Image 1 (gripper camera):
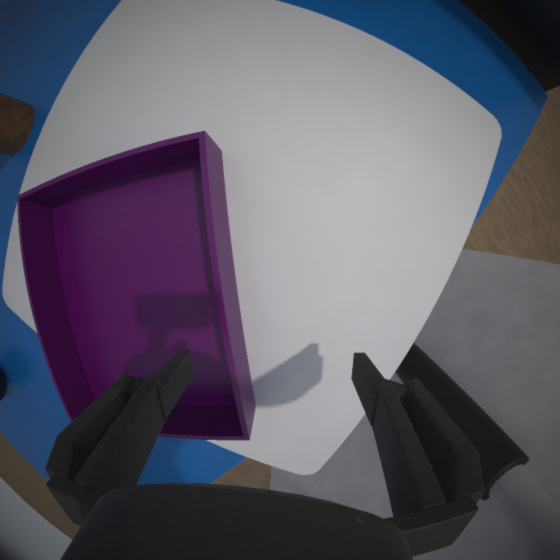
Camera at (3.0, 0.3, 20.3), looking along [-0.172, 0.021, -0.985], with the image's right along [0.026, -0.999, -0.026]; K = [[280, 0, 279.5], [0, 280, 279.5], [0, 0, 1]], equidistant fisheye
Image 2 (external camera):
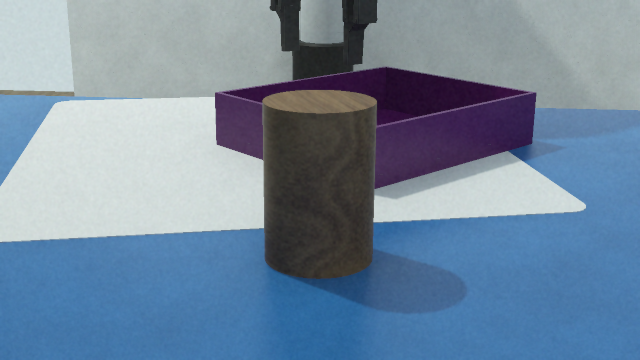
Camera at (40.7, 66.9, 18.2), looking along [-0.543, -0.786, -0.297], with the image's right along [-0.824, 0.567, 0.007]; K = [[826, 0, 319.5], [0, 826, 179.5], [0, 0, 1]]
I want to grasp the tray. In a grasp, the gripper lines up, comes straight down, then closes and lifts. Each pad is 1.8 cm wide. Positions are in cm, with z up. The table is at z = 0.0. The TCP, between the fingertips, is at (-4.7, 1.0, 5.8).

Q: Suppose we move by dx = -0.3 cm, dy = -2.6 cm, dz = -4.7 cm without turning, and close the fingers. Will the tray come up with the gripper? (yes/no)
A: no

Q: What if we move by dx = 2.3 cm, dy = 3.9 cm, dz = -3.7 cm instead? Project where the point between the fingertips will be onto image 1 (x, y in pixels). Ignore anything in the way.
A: (218, 308)

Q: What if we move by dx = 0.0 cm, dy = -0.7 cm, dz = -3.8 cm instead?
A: (284, 343)

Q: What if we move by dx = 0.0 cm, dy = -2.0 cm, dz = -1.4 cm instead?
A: (303, 357)
